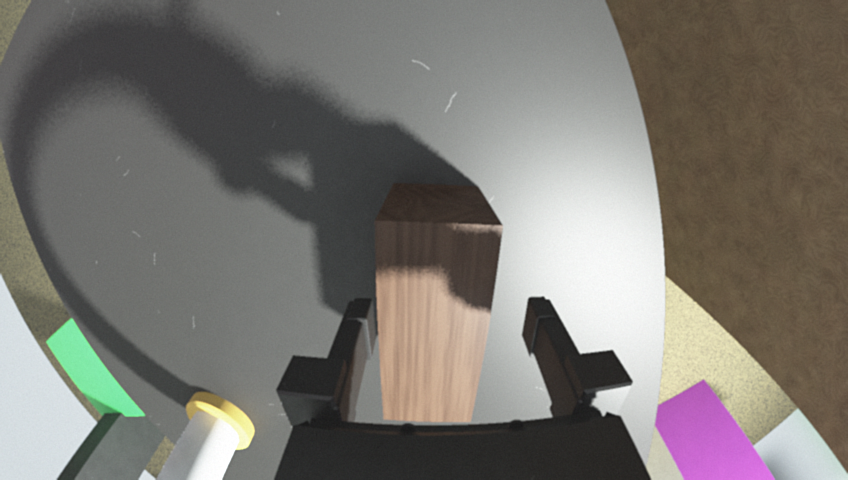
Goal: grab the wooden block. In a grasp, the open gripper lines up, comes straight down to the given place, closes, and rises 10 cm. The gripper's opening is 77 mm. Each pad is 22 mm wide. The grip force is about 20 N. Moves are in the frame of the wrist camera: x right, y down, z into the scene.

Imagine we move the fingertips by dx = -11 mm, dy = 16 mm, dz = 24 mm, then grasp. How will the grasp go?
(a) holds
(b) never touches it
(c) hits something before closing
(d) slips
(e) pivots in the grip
a

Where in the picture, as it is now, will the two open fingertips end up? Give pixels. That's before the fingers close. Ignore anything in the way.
[362, 334] and [493, 334]

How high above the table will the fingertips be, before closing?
58 mm

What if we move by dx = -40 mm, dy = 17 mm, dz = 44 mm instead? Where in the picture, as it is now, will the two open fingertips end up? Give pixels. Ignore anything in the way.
[325, 325] and [442, 328]

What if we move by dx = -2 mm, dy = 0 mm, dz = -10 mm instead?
[368, 323] and [527, 321]

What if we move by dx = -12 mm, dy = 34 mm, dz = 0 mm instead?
[355, 377] and [499, 378]

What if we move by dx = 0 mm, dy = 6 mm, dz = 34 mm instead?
[382, 314] and [508, 313]

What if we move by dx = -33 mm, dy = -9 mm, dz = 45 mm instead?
[334, 287] and [453, 288]

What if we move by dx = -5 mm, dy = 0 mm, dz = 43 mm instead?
[376, 302] and [497, 302]

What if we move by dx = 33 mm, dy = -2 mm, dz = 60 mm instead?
[435, 295] and [543, 292]
